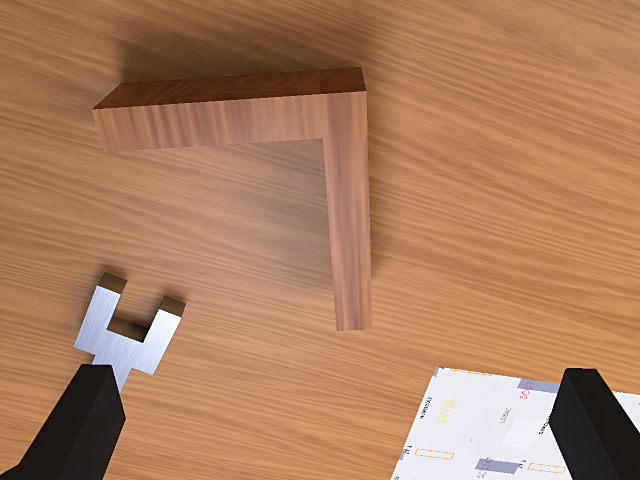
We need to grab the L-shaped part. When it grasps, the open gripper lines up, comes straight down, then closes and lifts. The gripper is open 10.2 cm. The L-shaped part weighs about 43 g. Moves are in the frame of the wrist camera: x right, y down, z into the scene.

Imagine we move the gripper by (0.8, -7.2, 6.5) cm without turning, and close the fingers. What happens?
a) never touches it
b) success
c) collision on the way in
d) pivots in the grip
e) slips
c

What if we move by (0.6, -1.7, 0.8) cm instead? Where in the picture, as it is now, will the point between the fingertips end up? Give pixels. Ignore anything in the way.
(361, 317)

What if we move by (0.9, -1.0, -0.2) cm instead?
(377, 356)
